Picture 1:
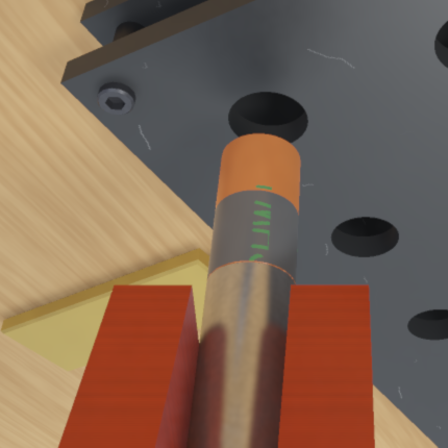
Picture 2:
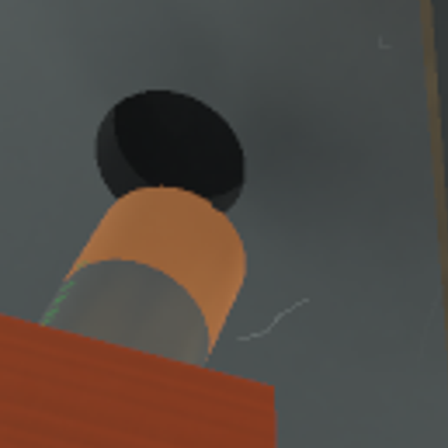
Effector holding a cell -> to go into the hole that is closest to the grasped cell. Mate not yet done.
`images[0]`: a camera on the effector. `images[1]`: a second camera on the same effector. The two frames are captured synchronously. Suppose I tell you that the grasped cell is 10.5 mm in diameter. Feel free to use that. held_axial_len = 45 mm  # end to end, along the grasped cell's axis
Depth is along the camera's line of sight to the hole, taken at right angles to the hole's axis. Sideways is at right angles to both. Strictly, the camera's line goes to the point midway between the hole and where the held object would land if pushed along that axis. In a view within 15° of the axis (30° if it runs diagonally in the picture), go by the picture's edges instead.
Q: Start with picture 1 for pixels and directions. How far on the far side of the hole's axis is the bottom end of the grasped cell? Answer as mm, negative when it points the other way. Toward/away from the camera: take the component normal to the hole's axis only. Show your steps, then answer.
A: Picture 1: tip at (261, 158), hole at (268, 120)
Picture 2: tip at (172, 250), hole at (169, 160)
Let g be the gap along the axis, d the offset away from picture 1's camera, and s the offset to the right in picture 1
s ≈ -0.6 mm
In picture 1 it looks 5.1 mm out along the axis: 0.72 g + 0.69 d = 5.1
In picture 2 it looks 3.3 mm across the axis (right is positive): -1.0 d + 0.01 s = 3.3
Solving: g = 10.3 mm, d = -3.3 mm
Final answer: -3.3
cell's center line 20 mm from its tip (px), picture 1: (251, 285)
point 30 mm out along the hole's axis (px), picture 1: (255, 298)
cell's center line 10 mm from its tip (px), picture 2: (129, 332)
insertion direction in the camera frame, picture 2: [0.26, -0.43, 0.86]
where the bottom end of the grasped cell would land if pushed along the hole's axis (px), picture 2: (212, 177)
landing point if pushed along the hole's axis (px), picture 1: (265, 103)
